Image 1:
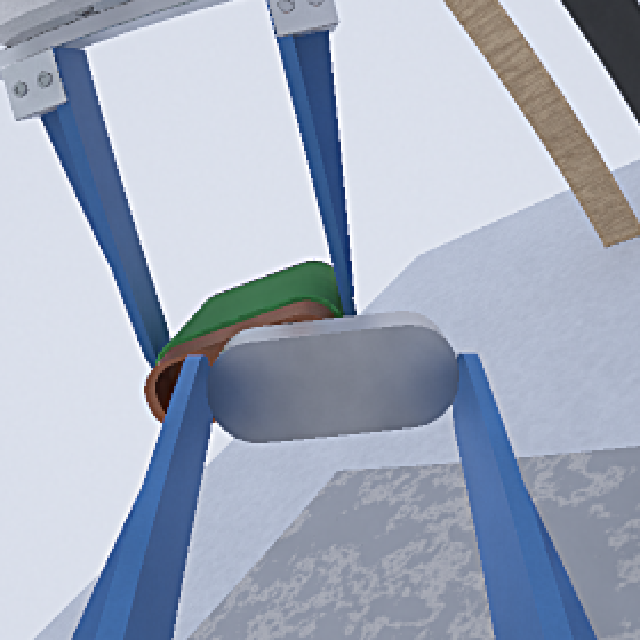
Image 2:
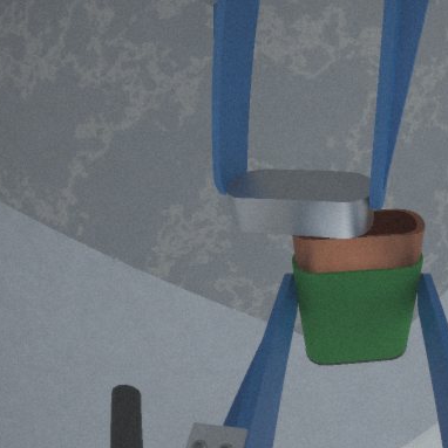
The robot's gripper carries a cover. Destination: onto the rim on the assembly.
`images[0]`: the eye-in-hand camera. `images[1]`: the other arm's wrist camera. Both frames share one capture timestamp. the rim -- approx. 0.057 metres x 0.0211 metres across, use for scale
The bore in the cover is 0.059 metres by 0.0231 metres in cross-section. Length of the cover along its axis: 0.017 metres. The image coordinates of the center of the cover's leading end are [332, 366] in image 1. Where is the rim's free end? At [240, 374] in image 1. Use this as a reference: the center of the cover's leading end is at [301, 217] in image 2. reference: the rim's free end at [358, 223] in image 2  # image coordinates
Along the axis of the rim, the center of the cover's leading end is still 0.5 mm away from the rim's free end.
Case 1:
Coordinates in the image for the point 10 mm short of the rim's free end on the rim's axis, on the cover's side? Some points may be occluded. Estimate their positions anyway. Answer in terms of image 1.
[235, 387]
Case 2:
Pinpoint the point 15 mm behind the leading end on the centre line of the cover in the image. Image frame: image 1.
[332, 383]
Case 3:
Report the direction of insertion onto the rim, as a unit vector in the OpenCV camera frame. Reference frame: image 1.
[0.02, -0.30, 0.95]
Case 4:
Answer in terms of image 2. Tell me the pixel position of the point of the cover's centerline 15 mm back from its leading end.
[298, 187]
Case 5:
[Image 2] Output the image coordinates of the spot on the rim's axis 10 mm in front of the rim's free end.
[359, 202]
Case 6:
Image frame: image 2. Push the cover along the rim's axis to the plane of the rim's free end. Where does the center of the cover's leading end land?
[301, 218]
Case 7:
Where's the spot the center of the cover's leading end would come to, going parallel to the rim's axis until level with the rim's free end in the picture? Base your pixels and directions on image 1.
[332, 366]
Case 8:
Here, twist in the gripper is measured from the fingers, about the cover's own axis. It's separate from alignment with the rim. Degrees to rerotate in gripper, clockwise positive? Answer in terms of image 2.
+6.2°
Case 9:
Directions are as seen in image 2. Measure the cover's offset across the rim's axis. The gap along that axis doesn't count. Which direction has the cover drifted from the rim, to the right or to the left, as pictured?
It has drifted to the left.
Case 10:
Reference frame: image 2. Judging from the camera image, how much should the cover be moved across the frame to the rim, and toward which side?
24.6 mm toward the right
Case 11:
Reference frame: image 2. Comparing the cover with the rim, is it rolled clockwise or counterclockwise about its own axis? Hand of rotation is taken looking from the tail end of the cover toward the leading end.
Clockwise
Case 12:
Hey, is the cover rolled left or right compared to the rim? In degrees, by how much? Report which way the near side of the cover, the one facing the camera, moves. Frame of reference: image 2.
Left, 13.0°
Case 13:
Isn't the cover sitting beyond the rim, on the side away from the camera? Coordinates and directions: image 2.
Yes
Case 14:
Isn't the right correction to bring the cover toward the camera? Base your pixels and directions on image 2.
Yes
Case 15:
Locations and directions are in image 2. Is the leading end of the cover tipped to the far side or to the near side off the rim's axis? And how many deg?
Far side, 1.3°
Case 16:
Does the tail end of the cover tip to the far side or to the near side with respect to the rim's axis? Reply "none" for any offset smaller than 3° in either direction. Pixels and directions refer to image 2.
none
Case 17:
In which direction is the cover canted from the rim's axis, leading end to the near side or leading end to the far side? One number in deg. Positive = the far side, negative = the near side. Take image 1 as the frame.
1.1
